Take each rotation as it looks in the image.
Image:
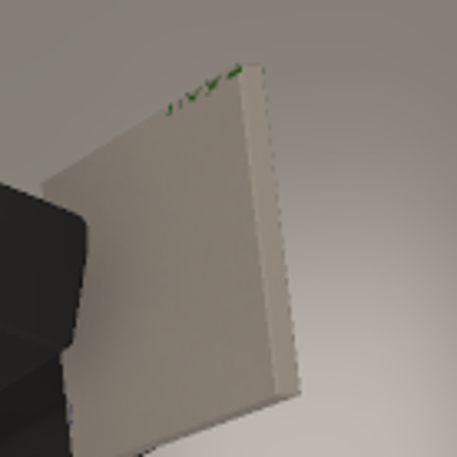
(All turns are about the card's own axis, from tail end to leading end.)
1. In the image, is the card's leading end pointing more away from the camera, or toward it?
toward
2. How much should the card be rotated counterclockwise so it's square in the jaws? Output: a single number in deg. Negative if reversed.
-20
